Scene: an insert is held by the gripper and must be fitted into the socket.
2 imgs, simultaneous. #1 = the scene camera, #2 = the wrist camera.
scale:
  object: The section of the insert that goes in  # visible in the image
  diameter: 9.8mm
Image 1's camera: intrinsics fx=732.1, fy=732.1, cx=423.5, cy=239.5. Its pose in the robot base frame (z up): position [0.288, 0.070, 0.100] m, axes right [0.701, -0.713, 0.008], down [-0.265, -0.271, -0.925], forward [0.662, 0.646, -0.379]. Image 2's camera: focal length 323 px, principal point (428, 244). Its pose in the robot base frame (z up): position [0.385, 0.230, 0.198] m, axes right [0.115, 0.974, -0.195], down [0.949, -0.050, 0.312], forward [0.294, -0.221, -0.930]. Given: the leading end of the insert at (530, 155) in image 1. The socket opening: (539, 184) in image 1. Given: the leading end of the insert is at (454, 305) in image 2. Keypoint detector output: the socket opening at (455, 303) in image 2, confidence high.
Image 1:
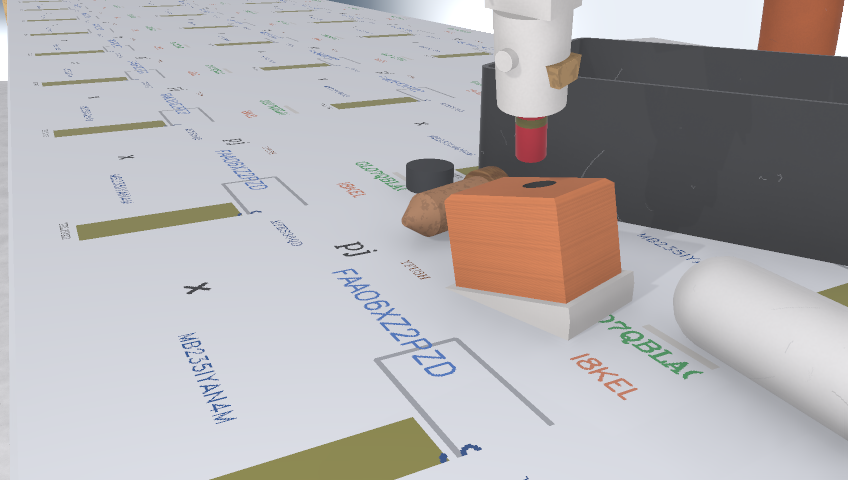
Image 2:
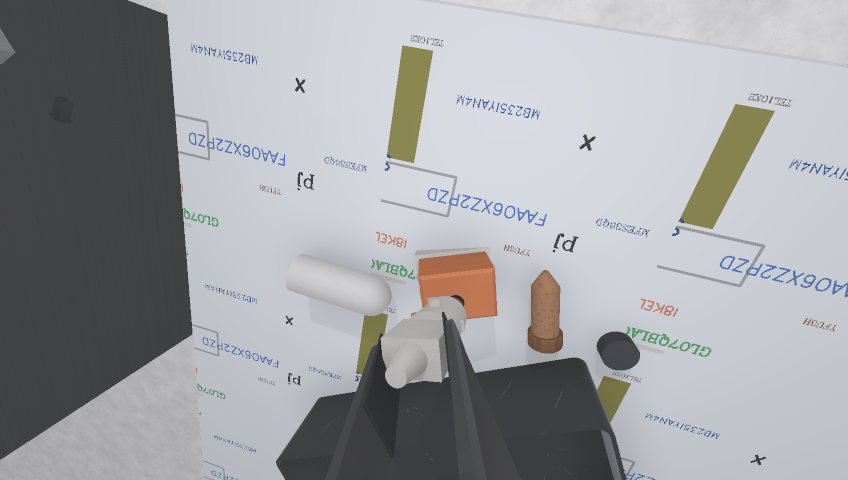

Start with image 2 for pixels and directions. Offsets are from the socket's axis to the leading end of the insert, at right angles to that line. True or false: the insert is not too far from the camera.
True
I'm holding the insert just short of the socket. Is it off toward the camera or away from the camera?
It's off toward the camera.
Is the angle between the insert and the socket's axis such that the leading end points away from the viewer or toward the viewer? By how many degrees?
15° away
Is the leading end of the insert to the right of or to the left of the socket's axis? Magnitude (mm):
0.6 mm left
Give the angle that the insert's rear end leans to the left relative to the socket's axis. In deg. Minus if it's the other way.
16
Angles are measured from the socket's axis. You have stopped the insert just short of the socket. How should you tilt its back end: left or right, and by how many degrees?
Right, 16°
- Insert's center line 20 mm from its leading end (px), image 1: (531, 97)
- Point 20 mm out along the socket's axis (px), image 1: (532, 123)
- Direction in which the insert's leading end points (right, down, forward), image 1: [0.07, 0.81, 0.58]
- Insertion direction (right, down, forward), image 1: [0.14, 0.96, 0.24]
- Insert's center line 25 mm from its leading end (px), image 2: (442, 320)
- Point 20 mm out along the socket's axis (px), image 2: (458, 320)
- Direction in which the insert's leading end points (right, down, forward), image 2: [0.31, -0.10, 0.94]
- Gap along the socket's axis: 10.2 mm
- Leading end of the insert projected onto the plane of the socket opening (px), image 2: (453, 297)
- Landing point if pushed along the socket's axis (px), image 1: (534, 186)
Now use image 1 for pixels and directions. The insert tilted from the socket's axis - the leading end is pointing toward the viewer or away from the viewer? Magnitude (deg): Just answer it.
21° away
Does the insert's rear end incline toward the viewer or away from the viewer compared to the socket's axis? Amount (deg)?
21° toward
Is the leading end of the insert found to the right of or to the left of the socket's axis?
Left
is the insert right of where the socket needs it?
no
